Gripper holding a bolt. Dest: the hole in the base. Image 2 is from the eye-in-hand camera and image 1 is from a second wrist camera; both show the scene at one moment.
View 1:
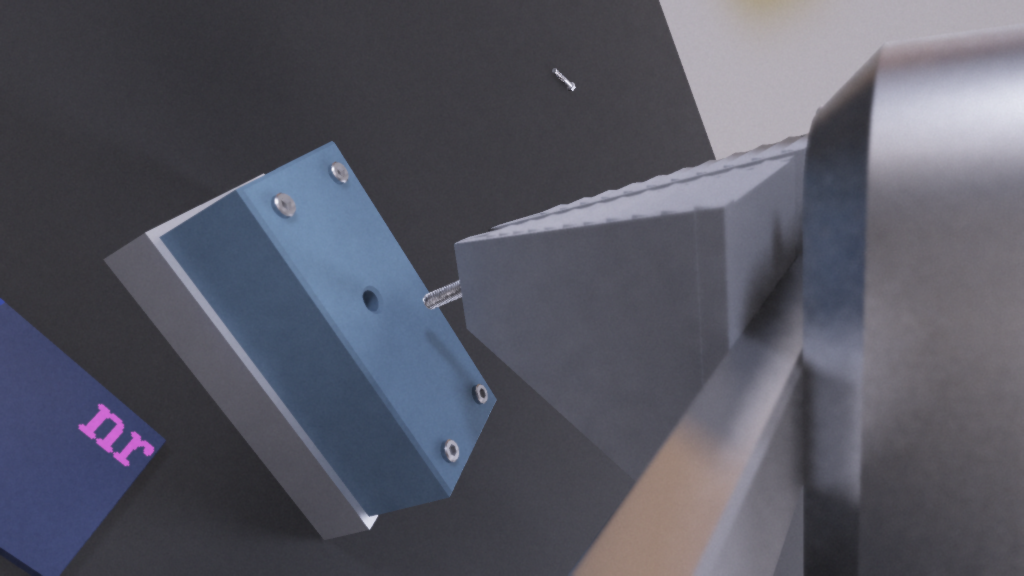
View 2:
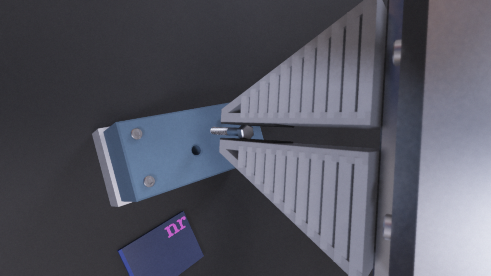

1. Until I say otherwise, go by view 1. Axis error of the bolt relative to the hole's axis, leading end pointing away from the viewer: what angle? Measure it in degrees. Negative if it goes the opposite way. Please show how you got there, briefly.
If it were straight, the bolt would be seen about 56° from end-on
It's seen about 45° from end-on
Its tail end leans 56 - 45 = 11° toward the viewer, so its leading end points away from the viewer
=> 11
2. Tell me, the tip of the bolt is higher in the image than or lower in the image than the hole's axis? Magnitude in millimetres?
4.3 mm lower
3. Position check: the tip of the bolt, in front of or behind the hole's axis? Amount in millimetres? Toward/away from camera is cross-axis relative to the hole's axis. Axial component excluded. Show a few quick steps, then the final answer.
View 1: leading end at [429, 301], hole at [373, 299]
View 2: leading end at [213, 130], hole at [197, 150]
Let g be the gap along the axis, d the offset away from view 1's camera, and s the offset downward in view 1
s ≈ 4.3 mm
In view 1 it looks 8.8 mm out along the axis: 0.79 g + 0.62 d - 0.01 s = 8.8
In view 2 it looks -5.7 mm across the axis (down is positive): -0.96 d + 0.27 s = -5.7
Solving: g = 5.6 mm, d = 7.1 mm
=> 7.1 mm behind
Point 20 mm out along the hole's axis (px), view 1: [464, 259]
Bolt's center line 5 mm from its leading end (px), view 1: [447, 293]
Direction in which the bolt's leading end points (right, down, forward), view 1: [-0.73, 0.31, 0.61]
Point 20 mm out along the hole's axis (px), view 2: [224, 142]
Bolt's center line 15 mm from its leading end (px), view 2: [234, 131]
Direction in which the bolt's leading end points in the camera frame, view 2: [-0.57, -0.03, 0.82]
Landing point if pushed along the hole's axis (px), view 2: [206, 133]
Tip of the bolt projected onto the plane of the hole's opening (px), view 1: [405, 312]
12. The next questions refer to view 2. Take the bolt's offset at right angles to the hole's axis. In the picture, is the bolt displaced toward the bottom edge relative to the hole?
No
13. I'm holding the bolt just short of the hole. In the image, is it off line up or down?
up
